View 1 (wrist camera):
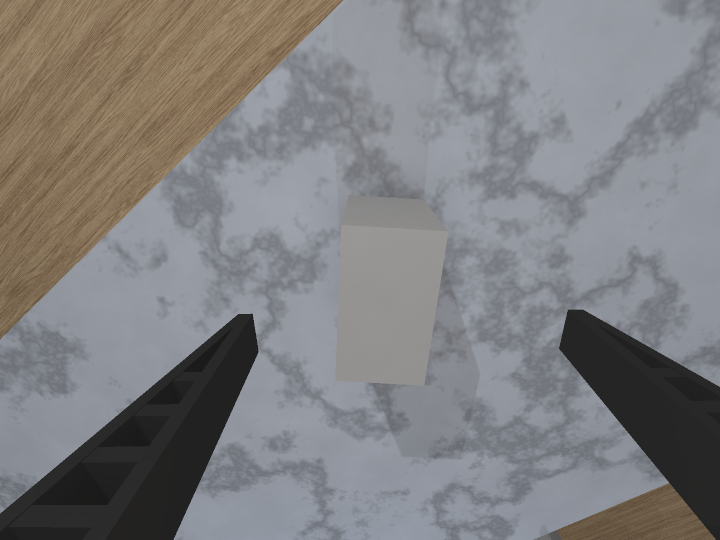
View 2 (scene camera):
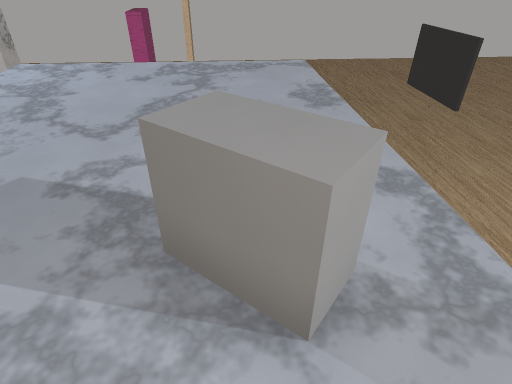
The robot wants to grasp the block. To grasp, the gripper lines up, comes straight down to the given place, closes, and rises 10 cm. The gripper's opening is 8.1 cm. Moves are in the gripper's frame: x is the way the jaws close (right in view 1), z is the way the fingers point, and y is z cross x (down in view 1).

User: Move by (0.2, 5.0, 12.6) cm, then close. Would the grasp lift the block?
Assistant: Yes

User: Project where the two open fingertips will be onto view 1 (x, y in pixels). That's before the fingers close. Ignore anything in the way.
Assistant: (325, 292) and (450, 291)

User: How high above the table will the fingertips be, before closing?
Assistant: 6.0 cm
